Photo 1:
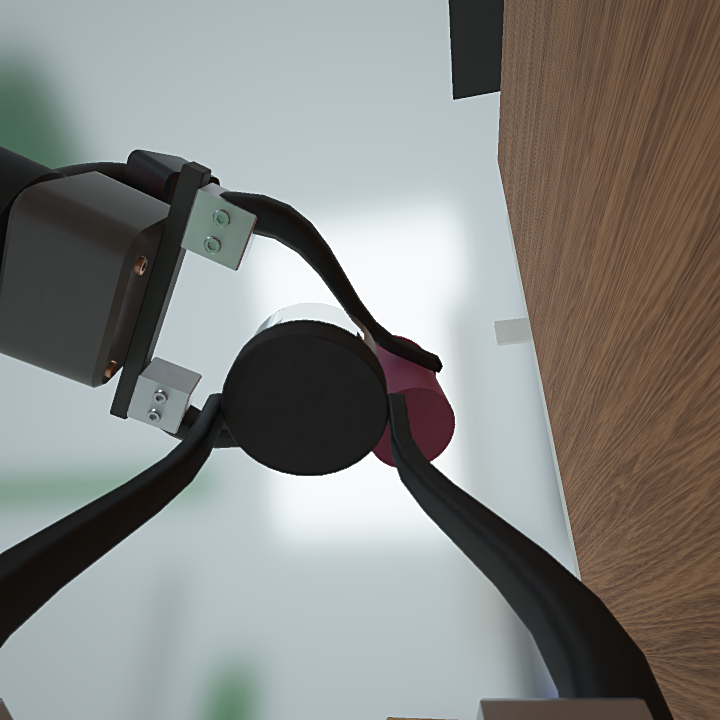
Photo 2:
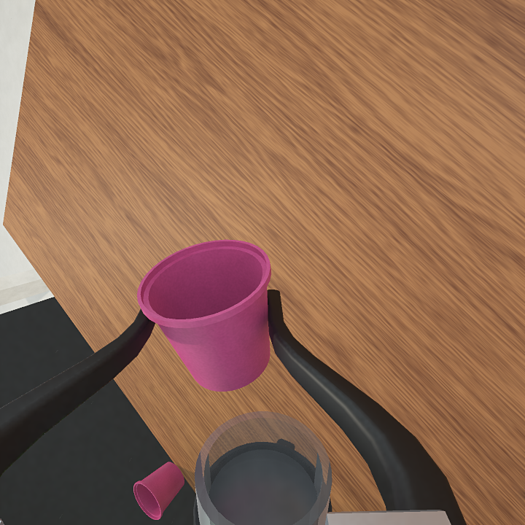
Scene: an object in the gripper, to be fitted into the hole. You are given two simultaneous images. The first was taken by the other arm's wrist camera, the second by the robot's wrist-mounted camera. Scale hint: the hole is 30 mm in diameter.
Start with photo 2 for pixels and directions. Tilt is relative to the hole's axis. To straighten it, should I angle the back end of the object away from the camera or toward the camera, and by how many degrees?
Away from the camera, 7 degrees

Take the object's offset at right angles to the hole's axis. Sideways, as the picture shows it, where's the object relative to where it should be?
Too far left

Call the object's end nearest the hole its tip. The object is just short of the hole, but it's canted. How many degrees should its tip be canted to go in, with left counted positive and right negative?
+11°

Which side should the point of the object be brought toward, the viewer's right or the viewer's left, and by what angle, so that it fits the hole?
The viewer's left, 11°

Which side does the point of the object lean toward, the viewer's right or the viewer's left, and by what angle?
The viewer's right, 11°

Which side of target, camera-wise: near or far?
Far.
